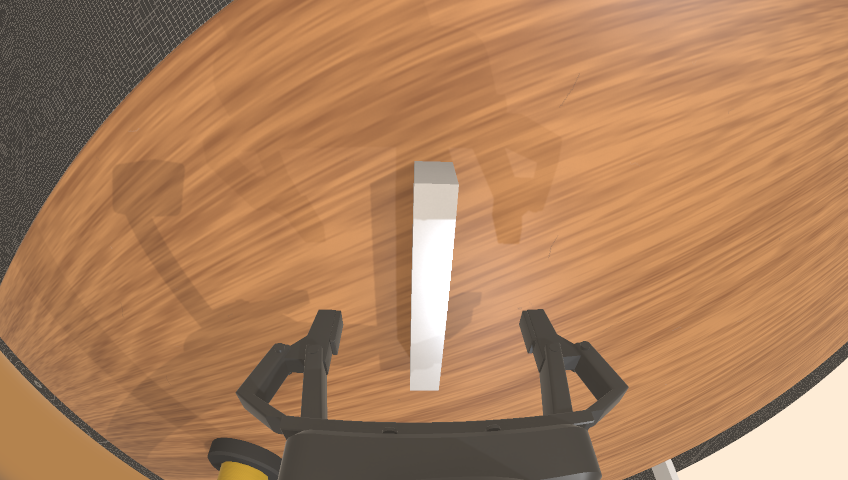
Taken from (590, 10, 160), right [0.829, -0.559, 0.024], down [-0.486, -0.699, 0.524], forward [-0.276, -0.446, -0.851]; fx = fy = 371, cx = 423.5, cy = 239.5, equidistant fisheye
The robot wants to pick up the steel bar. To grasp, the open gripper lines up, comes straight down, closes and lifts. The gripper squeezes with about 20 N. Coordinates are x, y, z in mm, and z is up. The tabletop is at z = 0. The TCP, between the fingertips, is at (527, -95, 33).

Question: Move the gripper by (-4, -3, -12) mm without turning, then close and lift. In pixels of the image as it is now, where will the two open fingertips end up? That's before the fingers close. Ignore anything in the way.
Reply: (343, 307) and (510, 307)

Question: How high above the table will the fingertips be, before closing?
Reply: 21 mm

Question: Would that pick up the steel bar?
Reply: Yes.

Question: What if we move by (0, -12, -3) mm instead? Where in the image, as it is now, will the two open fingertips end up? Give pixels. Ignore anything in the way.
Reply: (359, 327) and (528, 326)

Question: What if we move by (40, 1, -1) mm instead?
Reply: (409, 277) and (591, 275)

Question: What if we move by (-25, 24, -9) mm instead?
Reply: (277, 294) and (450, 297)
